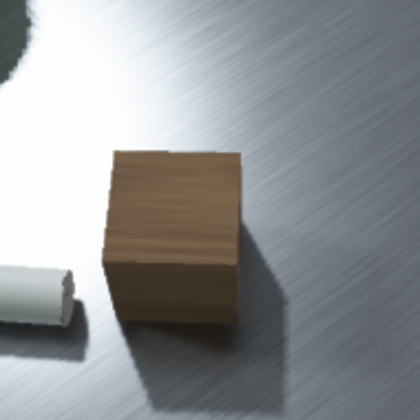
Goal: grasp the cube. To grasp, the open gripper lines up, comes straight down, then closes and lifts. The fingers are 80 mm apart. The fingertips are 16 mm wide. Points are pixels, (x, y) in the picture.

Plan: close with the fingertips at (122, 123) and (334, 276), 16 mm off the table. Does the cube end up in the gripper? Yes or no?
No
